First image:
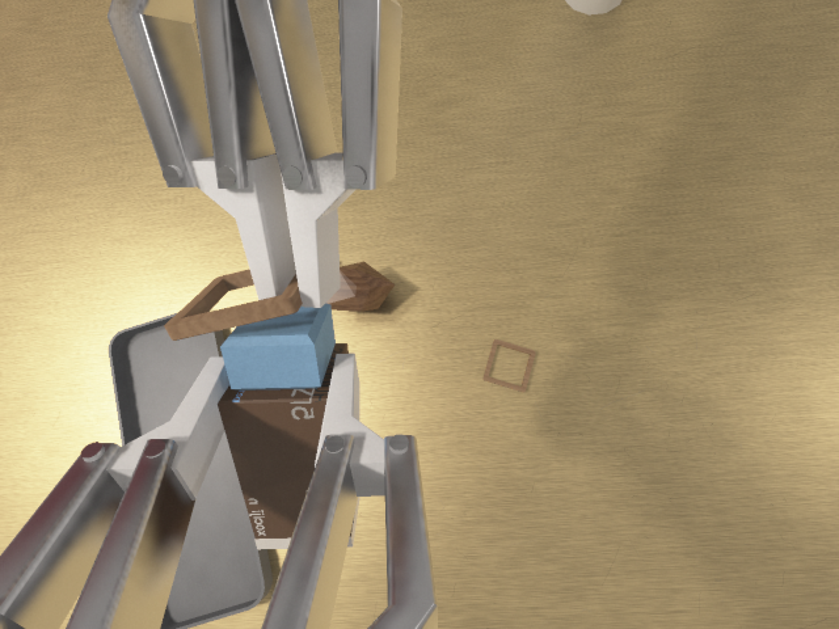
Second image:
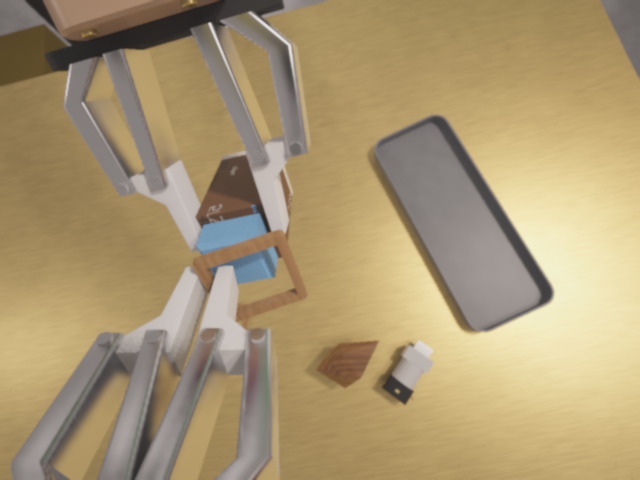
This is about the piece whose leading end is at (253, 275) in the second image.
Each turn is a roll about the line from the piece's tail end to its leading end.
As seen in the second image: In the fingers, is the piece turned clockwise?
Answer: No
